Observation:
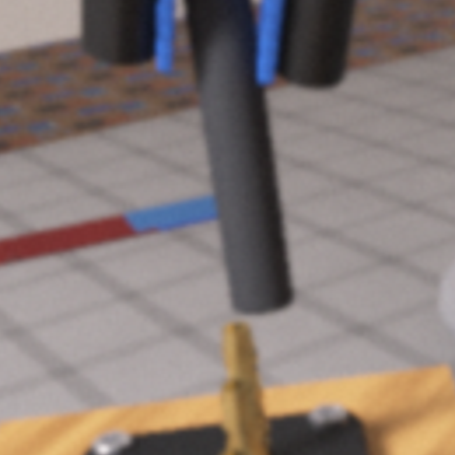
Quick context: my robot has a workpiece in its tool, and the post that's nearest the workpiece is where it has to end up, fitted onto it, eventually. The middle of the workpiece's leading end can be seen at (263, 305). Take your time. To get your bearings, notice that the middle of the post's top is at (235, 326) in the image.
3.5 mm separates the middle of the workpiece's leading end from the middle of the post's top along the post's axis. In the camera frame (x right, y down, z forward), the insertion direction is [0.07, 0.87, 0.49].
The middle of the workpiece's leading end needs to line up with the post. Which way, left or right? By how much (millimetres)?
left, 4.4 mm

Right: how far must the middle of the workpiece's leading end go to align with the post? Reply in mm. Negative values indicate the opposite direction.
-4.4

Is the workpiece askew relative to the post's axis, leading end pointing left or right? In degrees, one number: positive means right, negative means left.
0

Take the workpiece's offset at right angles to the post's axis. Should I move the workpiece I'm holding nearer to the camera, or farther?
I should move it farther.

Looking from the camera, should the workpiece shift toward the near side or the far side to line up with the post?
Far side

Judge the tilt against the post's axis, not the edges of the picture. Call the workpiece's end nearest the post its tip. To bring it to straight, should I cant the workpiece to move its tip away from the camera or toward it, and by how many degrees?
Tip away from the camera, 6°

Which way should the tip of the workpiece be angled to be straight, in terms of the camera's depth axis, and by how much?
Away from the camera, 6°

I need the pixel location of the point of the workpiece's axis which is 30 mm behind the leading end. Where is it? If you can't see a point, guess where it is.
(230, 87)

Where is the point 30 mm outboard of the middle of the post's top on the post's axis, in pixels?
(201, 118)

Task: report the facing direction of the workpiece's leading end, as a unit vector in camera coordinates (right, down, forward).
[0.09, 0.91, 0.40]

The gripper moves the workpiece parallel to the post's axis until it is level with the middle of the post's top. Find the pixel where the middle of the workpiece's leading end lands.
(267, 327)

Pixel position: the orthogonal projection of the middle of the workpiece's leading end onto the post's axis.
(232, 304)

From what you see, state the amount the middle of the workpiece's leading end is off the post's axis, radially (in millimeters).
4.8 mm
